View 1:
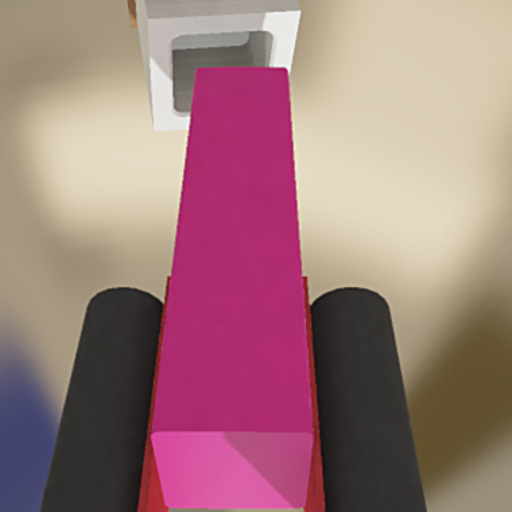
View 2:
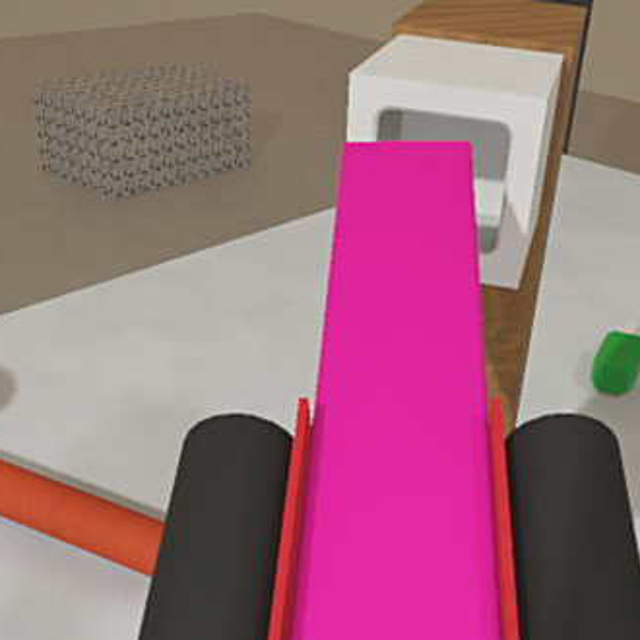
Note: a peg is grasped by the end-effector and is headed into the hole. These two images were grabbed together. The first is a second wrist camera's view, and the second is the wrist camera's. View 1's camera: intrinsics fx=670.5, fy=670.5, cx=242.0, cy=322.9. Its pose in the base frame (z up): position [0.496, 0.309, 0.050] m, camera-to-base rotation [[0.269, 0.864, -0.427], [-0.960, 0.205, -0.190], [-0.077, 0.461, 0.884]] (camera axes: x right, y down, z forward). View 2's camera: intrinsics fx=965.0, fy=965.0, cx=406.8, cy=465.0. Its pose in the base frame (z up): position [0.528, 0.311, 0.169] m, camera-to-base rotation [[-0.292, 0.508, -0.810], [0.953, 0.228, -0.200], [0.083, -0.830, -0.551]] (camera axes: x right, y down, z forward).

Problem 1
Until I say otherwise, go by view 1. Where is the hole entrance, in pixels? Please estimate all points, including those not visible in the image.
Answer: [221, 76]

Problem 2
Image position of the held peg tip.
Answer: [242, 109]

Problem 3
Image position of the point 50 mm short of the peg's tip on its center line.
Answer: [237, 339]

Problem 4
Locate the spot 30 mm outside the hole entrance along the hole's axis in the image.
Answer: [254, 219]

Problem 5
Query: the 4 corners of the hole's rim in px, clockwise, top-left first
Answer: [171, 37], [275, 31], [264, 108], [173, 115]

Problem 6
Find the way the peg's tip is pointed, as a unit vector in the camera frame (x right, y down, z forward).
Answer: [0.01, -0.74, 0.67]

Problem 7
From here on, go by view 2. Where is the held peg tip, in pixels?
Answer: [407, 198]

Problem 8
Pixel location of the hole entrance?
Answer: [437, 185]

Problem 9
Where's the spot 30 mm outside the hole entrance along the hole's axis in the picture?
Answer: [385, 272]

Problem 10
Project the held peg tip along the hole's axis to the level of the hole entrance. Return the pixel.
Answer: [419, 180]

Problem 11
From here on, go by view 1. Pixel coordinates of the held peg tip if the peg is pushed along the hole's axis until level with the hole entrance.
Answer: [234, 76]

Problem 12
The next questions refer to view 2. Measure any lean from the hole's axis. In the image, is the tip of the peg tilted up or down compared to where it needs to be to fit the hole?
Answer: up

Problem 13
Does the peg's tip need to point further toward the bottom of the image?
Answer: Yes

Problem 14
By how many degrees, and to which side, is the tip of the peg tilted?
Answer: 10° to the left

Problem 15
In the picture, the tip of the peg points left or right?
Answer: left

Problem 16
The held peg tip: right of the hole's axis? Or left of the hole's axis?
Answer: left

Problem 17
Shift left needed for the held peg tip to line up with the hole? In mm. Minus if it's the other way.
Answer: -2

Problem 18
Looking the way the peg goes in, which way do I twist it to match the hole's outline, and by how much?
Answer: Clockwise, 4°

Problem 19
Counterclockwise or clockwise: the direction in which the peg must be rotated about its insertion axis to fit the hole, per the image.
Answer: clockwise

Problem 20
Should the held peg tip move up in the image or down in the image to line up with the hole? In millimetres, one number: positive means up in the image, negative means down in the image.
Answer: -1
